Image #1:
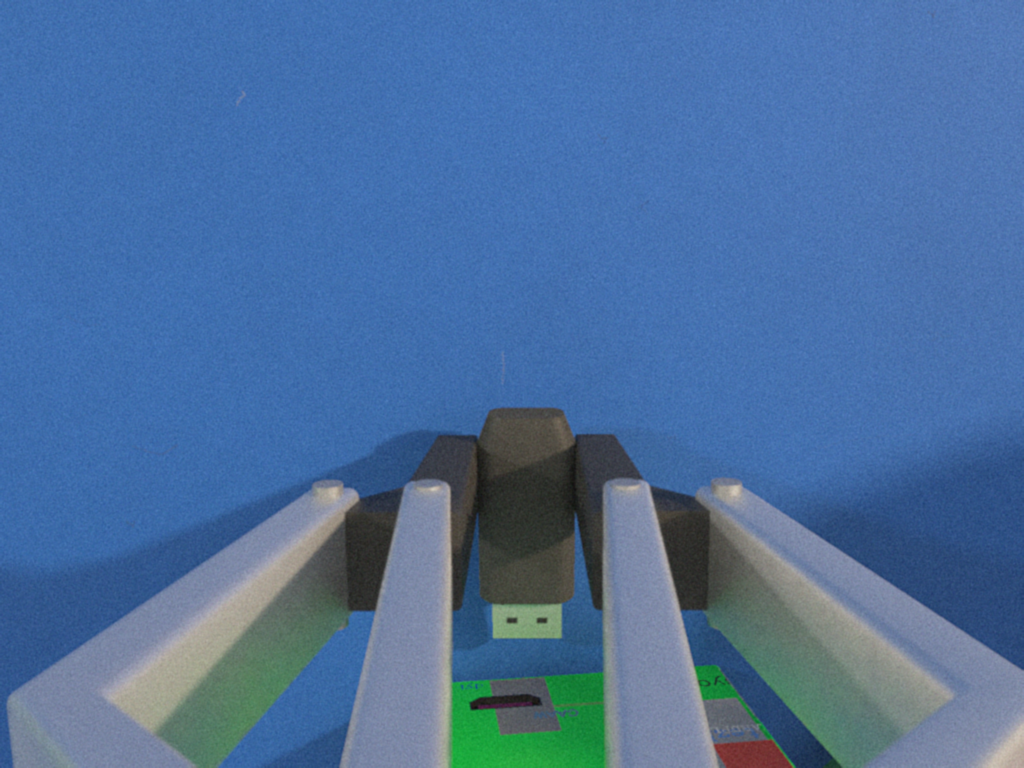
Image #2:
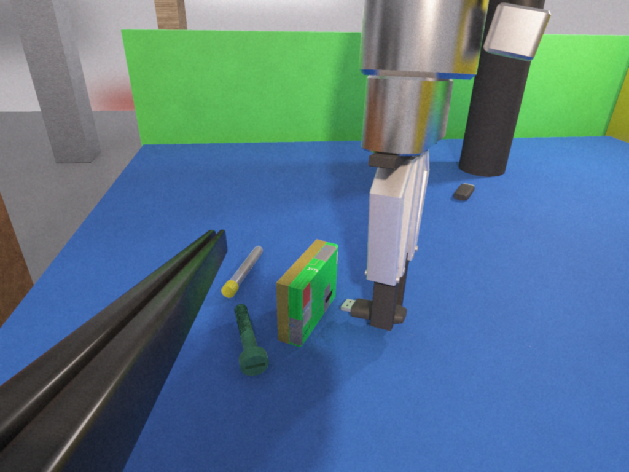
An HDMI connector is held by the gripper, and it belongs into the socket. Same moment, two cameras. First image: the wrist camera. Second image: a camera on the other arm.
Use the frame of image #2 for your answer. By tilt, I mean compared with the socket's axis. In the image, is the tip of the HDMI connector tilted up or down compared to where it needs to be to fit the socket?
down
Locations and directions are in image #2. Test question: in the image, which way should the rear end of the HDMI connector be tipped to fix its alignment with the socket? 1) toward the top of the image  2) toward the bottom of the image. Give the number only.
2
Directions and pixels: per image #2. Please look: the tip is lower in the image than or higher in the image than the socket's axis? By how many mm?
Lower, 3.2 mm
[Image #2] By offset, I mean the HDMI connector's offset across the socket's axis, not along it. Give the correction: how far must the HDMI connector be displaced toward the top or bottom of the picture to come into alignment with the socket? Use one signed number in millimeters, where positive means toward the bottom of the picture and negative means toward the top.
-3.2 mm
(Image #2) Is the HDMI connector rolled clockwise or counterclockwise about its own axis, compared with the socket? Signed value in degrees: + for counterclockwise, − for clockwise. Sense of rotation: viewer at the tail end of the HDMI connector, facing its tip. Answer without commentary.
-7
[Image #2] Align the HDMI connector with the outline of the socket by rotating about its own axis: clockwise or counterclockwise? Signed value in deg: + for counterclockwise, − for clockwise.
+7
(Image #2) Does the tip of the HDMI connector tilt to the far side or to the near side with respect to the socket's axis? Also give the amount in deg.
Far side, 4°
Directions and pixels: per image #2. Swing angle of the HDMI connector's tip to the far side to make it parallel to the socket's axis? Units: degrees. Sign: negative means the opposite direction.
-4
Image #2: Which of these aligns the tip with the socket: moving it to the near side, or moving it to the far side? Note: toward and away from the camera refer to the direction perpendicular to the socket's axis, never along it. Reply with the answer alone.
Far side
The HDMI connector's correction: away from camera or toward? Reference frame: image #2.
Away from the camera.
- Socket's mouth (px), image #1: (505, 701)
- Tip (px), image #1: (527, 633)
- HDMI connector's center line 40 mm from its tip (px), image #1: (526, 451)
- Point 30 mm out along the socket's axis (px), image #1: (503, 563)
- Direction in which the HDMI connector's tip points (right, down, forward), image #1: [0.01, 0.96, 0.26]
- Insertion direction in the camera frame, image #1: [0.01, 0.99, 0.14]
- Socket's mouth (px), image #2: (328, 296)
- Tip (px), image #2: (343, 305)
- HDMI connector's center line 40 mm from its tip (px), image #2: (394, 313)
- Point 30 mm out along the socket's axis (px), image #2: (364, 306)
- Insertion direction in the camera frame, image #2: [-0.91, -0.21, 0.35]
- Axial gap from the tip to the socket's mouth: 14.6 mm
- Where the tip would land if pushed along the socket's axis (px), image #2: (326, 300)
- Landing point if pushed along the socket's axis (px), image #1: (527, 699)
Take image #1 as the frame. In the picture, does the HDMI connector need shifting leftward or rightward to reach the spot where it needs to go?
It needs shifting leftward.
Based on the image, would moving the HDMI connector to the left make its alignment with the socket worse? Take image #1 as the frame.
No
